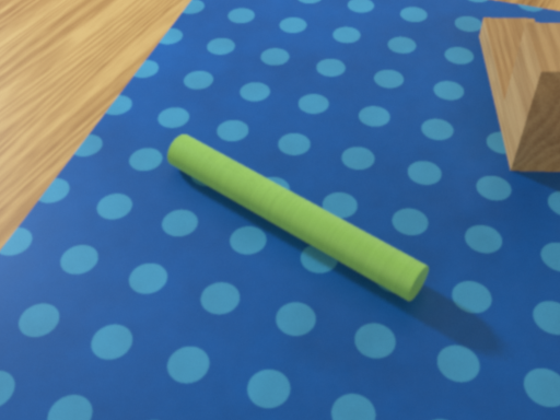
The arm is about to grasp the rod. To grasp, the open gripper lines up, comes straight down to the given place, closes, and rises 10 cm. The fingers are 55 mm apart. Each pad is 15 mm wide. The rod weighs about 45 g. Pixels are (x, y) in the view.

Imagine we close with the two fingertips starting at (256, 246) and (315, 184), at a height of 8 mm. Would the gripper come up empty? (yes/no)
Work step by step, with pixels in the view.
Way in: clear.
The fingers overlap it by 12 mm from their tips.
Width at the pads: 19 mm
Once gripped, the pads press on it head-on.
Weight: about 45 g
Center of mass: (288, 211), 0 mm horizontally from the middle of where it's gripped
The pads can hold that.
Answer: no
